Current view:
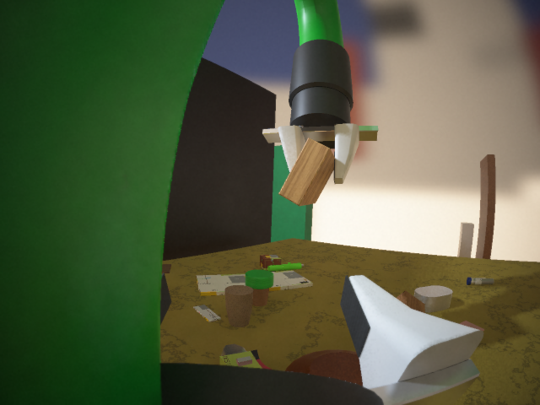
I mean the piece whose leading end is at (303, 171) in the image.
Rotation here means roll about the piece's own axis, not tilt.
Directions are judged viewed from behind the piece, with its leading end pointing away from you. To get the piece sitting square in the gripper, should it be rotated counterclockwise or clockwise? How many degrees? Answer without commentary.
clockwise, 28 deg
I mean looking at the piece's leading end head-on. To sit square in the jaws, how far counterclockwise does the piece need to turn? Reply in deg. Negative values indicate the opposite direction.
+28
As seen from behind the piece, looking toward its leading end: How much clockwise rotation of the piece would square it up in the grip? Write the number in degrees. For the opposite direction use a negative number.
+28
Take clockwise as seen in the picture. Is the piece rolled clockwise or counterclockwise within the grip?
clockwise
